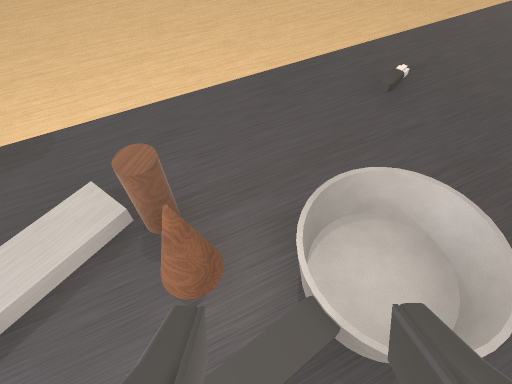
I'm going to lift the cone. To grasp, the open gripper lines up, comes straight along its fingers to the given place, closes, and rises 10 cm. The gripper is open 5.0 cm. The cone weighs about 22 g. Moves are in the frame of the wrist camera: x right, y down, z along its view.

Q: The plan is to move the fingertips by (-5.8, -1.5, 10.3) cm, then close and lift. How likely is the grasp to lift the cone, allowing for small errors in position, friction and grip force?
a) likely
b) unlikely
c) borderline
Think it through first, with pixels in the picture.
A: Open fingertips: (138, 231) and (220, 230)
Their height above the table: 3.5 cm
Way in: clear.
The fingers overlap it by 2.6 cm from their tips.
Width at the pads: 2.4 cm
Once gripped, the pads press on it about 20° from head-on.
Weight: about 22 g
Center of mass: (186, 255)
The pads can hold that.
Answer: a
